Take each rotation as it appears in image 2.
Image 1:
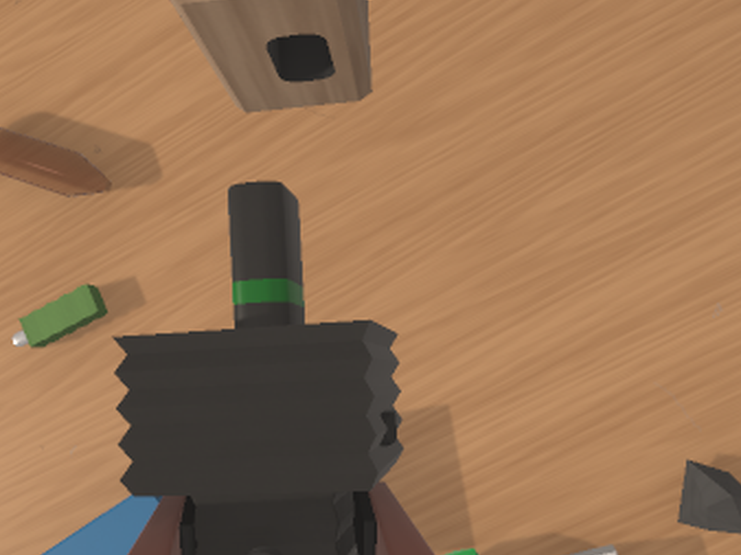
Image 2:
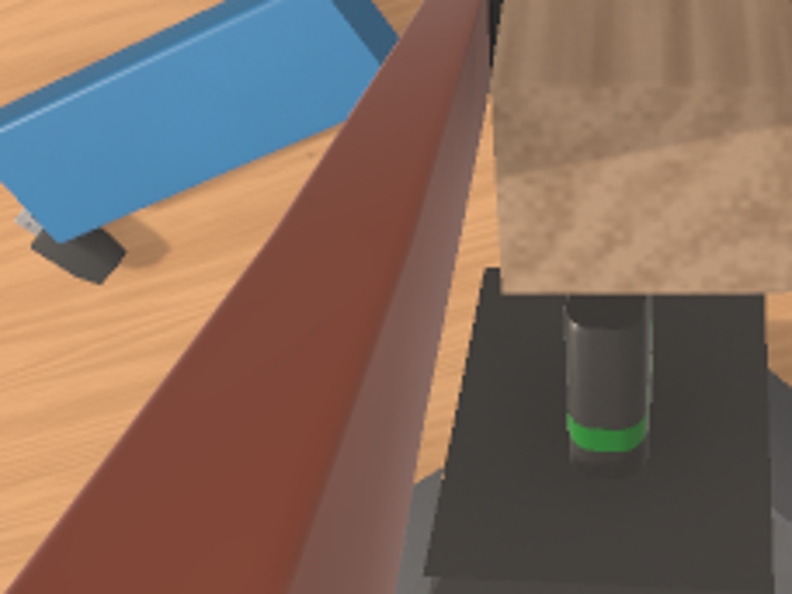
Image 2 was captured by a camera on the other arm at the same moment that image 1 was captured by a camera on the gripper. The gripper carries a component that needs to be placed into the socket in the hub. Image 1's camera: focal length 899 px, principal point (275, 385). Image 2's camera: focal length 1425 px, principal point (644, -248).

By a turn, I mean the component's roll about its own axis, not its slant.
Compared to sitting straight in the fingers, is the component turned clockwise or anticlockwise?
Clockwise
